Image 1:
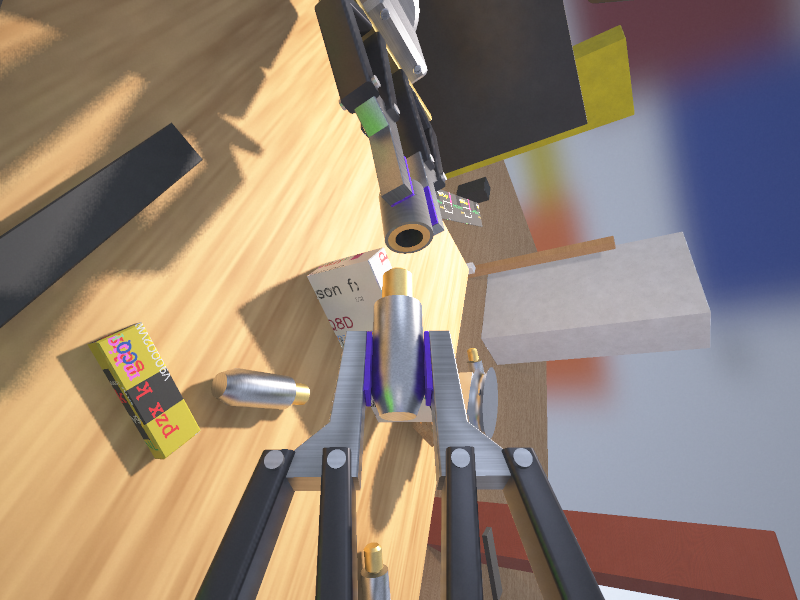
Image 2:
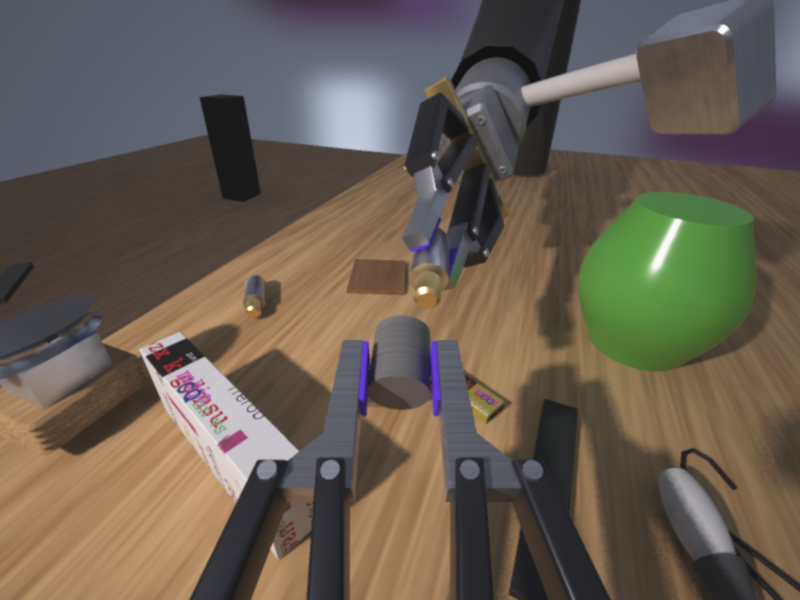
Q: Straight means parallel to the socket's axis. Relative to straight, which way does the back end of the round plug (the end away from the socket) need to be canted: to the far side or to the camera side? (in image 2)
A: Camera side
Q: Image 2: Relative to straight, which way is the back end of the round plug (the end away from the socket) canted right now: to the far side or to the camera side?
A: Far side
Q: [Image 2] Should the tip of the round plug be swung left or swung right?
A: It should be swung right.
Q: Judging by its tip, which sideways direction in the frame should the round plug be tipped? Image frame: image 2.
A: Right
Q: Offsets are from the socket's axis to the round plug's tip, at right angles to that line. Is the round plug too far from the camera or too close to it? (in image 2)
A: Too far from the camera, by 3 mm.
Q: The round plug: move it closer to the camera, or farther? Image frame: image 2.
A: Closer
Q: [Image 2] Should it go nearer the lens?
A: Yes
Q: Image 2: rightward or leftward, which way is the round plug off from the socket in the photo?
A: rightward
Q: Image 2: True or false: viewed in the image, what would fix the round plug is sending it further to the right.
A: False
